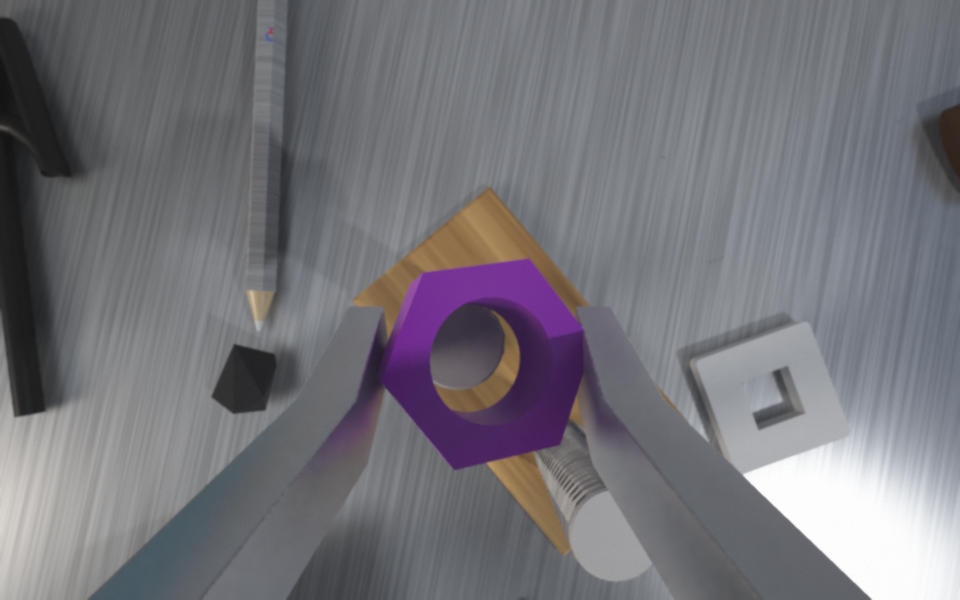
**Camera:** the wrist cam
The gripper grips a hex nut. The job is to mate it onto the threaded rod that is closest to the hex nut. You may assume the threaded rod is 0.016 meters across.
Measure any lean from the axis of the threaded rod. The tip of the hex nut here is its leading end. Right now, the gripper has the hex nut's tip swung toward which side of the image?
Left

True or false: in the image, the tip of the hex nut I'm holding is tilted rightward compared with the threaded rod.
False

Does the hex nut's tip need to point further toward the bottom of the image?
No

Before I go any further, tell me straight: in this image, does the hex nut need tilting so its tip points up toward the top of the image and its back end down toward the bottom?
Yes

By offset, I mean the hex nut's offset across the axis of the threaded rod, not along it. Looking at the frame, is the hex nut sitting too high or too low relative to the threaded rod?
Too low

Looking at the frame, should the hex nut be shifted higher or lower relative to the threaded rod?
Higher

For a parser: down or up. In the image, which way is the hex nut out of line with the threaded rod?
down

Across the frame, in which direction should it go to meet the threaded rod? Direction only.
left

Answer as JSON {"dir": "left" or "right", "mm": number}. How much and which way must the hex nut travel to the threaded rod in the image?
{"dir": "left", "mm": 1.9}
